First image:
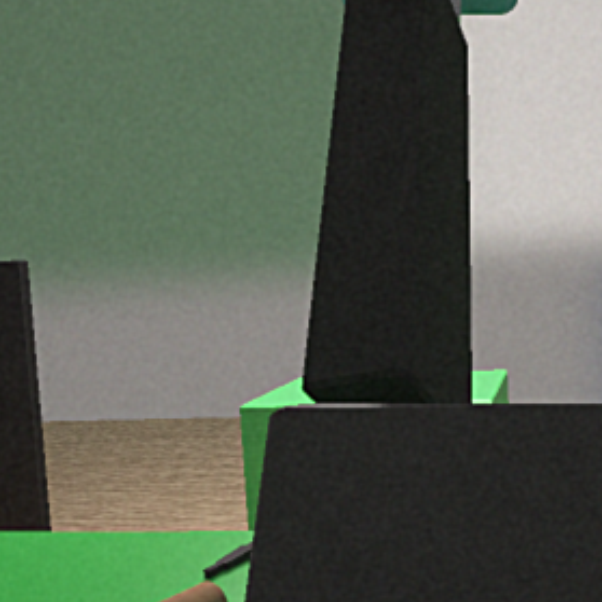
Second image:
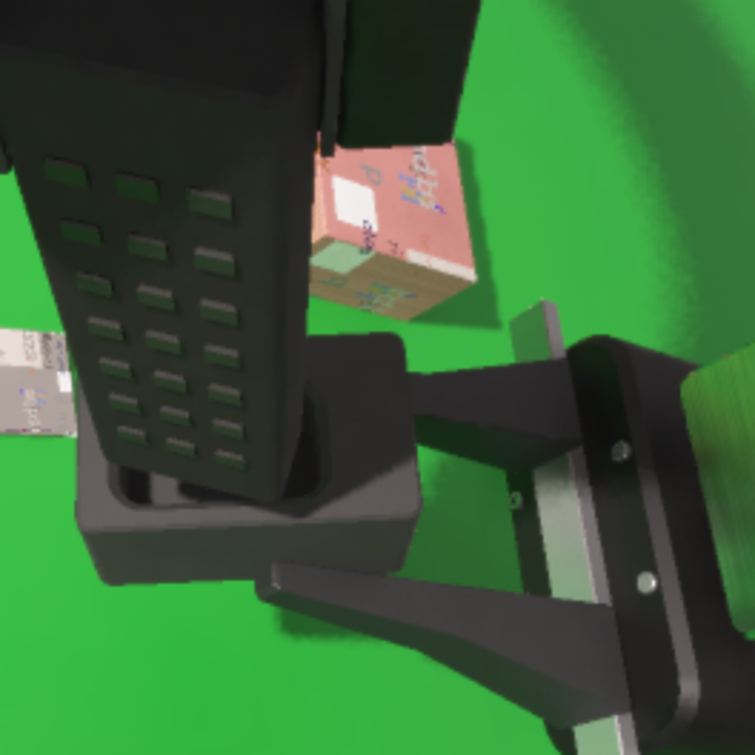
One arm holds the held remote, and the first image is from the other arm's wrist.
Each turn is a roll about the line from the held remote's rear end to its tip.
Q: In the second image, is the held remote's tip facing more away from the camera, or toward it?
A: away
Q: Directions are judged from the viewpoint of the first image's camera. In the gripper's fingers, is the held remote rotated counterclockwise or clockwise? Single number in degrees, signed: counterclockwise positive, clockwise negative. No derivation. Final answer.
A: 18
